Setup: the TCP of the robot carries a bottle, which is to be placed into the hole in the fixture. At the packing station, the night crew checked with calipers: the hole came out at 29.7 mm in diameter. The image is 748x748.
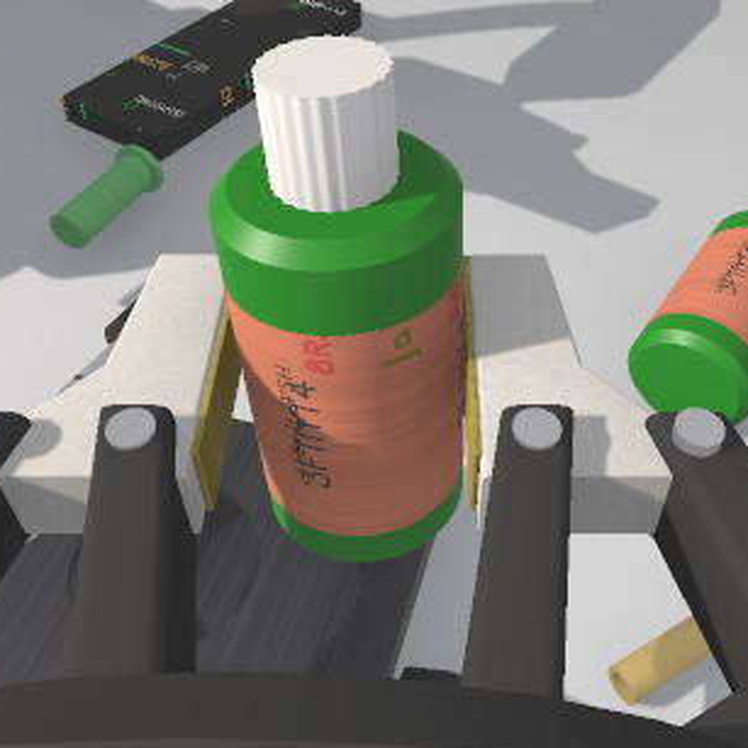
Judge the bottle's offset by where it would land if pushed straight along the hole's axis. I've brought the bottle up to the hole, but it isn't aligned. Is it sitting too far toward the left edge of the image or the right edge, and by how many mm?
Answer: The right edge, 30.3 mm

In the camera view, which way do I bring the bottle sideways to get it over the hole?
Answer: To the left

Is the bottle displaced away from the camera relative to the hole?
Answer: No

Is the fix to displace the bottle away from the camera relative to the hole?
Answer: Yes

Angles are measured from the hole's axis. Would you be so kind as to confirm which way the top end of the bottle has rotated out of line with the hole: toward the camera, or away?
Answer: Away

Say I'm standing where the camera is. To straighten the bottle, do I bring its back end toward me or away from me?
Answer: Toward
